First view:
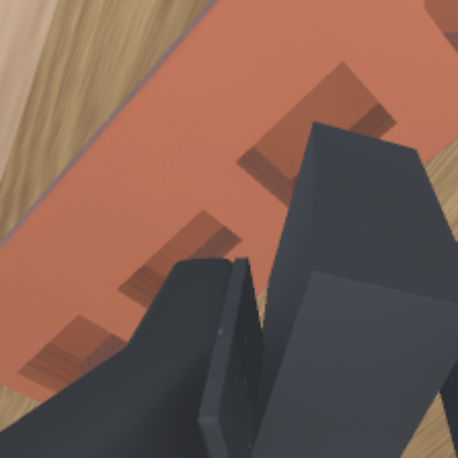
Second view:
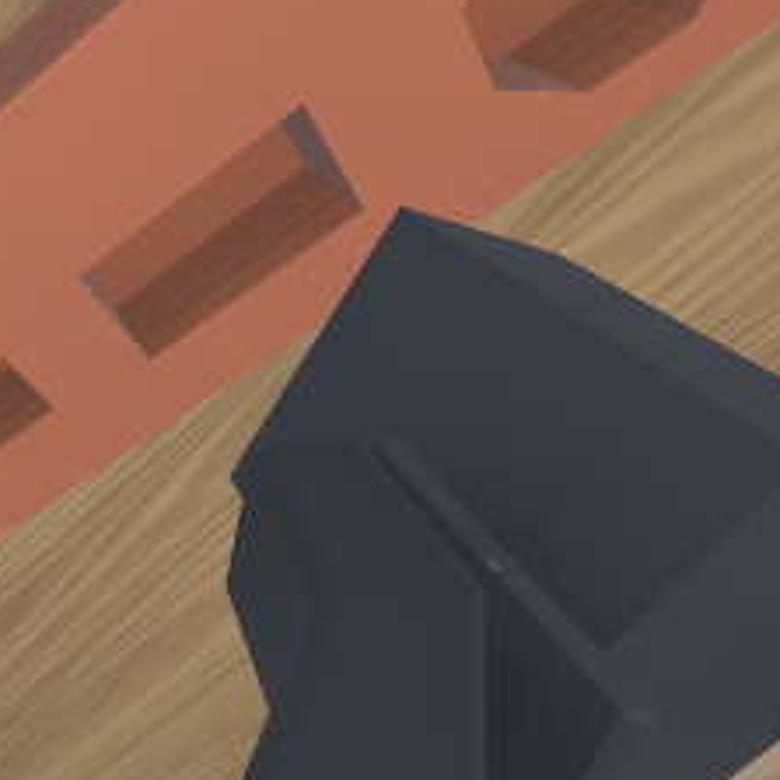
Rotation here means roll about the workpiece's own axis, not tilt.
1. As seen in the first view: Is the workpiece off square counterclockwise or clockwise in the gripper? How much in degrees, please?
Clockwise, 20°
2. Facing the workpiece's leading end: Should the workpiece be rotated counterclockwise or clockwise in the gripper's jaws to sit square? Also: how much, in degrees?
Clockwise, 20°
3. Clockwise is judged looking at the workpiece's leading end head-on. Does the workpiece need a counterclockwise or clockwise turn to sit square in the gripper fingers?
Clockwise
